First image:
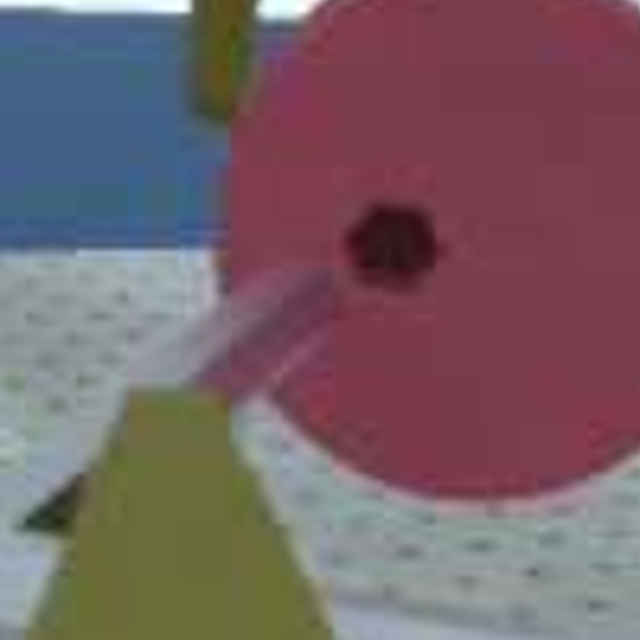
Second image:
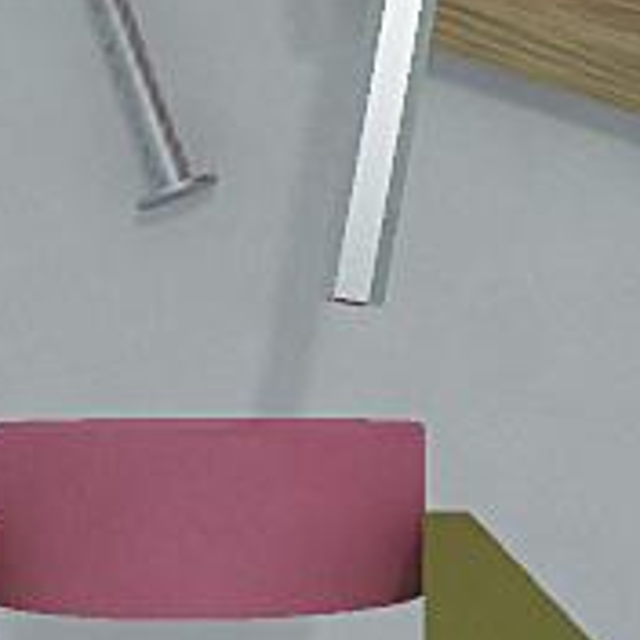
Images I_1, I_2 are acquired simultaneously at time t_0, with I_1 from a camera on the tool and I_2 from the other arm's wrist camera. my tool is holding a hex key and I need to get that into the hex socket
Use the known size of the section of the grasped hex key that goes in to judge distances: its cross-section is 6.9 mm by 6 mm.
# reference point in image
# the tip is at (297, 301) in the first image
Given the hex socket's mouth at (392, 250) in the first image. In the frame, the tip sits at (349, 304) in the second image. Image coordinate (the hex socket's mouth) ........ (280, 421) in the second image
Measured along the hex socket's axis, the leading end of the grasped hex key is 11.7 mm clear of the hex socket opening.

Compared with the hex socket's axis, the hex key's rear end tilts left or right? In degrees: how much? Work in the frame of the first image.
10° left
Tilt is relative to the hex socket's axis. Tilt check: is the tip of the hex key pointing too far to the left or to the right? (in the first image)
right
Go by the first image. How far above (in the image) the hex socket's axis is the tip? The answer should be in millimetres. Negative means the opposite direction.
-1.5
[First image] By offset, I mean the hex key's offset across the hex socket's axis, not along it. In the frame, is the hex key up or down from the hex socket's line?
It's down from the line in the frame.
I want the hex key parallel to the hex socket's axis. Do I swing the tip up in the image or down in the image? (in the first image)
up
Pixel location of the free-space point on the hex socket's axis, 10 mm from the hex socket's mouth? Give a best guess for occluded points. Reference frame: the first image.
(393, 276)
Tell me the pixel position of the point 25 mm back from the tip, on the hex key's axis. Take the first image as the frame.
(224, 364)
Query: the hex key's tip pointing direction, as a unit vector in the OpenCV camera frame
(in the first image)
[0.15, 0.04, 0.99]
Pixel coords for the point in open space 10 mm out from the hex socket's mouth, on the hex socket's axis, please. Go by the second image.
(281, 320)
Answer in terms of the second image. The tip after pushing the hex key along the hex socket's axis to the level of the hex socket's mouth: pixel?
(348, 421)
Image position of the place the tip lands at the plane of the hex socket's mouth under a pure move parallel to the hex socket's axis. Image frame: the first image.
(302, 269)
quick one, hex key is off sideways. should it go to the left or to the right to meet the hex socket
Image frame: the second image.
to the left
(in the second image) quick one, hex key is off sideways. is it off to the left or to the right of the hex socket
to the right
